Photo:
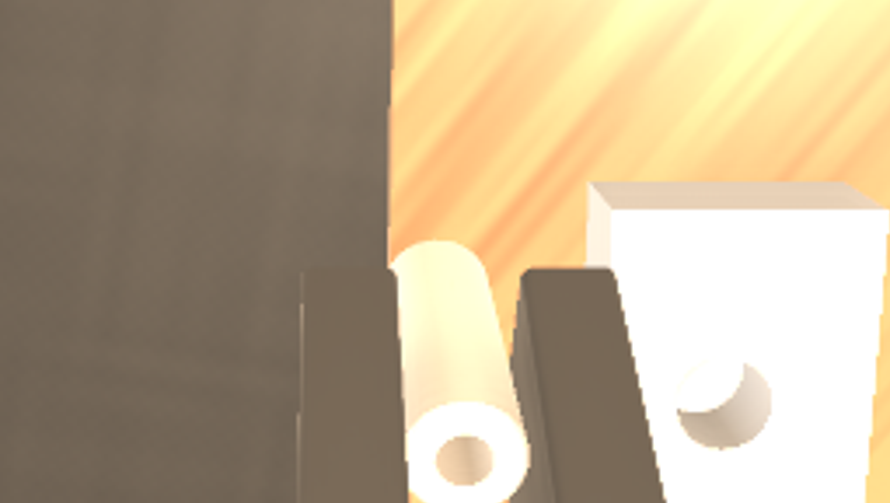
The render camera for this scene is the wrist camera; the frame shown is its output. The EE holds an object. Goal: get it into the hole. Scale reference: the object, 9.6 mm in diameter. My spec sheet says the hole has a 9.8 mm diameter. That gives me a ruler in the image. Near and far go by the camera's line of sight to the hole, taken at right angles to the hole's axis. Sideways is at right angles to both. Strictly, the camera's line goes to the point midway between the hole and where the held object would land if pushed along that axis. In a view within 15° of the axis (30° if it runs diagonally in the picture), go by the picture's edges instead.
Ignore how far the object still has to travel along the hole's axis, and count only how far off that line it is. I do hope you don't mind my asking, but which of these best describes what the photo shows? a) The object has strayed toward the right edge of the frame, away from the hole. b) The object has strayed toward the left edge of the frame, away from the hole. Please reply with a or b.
b
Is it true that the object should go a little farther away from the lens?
Yes
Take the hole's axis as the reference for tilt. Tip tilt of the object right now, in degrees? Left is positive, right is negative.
-4.9°
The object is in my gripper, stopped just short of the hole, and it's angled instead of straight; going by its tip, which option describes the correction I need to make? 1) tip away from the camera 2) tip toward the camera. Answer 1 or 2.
1
